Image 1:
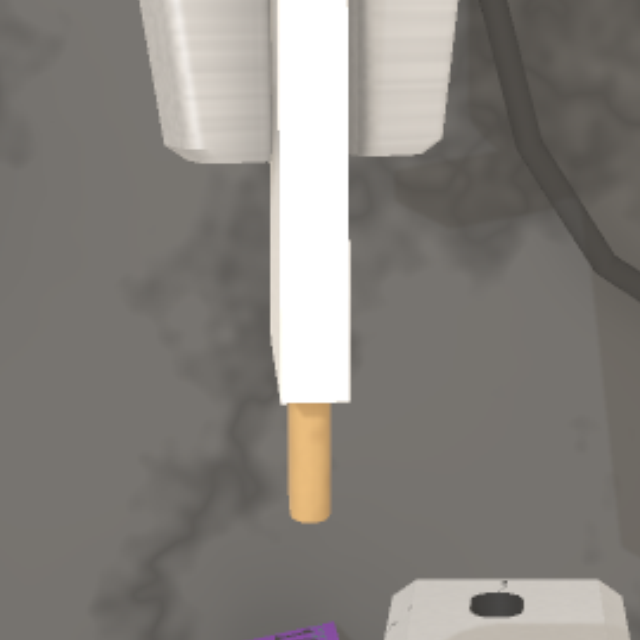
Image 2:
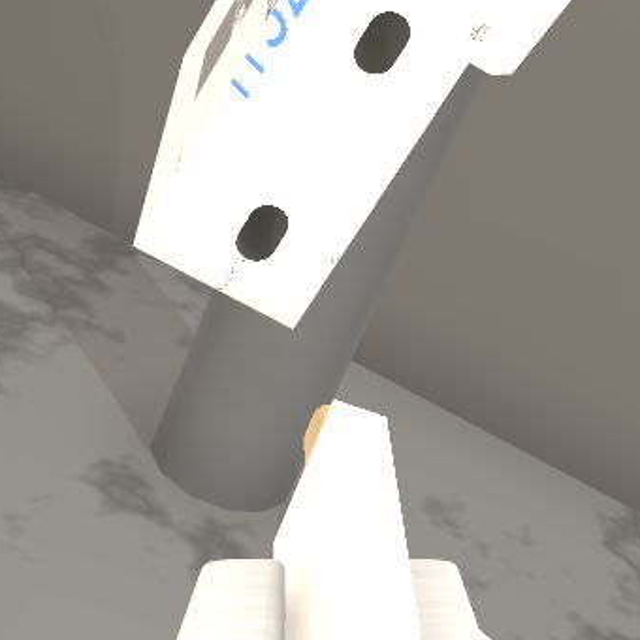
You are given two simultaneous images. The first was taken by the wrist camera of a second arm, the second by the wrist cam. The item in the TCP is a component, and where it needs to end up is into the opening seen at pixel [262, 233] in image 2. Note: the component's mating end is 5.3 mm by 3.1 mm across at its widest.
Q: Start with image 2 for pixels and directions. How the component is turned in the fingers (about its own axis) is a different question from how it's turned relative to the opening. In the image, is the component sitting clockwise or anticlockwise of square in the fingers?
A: clockwise
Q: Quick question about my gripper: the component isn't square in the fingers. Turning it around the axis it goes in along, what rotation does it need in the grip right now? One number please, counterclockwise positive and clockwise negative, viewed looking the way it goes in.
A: 21°
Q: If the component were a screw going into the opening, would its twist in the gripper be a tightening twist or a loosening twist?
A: It would be a tightening twist of 21 degrees.
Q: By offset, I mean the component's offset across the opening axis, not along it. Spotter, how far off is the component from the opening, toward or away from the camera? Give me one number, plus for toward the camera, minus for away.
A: -19 mm
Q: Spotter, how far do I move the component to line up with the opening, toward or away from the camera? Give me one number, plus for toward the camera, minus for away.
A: +19 mm
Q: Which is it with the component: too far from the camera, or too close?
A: Too far from the camera, 19 mm.
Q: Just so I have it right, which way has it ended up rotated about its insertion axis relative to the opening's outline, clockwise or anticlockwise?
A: Anticlockwise
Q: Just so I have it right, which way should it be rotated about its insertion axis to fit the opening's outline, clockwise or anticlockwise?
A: Clockwise
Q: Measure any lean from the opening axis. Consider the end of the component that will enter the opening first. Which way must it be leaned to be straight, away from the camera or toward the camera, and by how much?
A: Toward the camera, 8°
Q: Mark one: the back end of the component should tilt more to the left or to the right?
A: left
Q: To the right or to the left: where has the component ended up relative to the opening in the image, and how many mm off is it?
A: To the right, 7 mm
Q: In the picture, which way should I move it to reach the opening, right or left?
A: left
